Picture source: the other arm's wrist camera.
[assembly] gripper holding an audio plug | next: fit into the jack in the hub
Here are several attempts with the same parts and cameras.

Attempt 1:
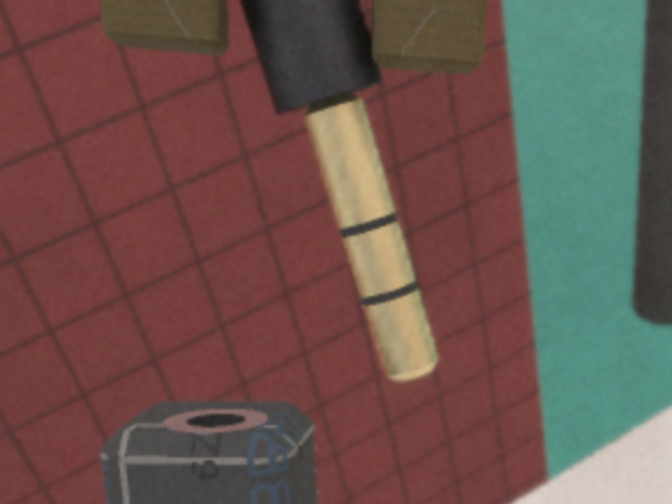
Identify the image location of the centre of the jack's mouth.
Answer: (216, 420)

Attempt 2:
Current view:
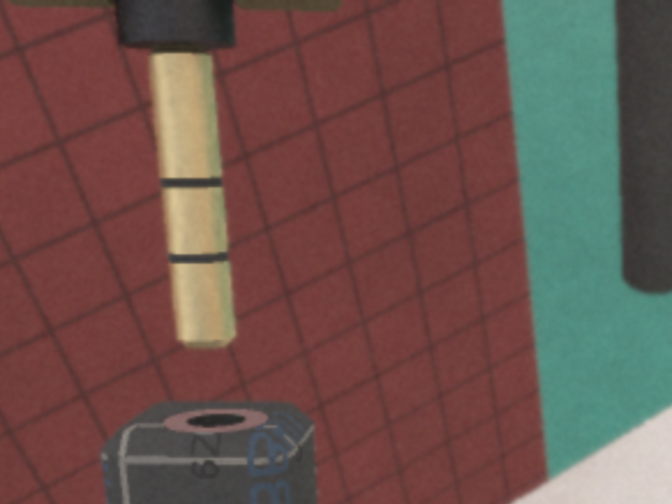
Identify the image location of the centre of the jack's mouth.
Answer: (216, 420)
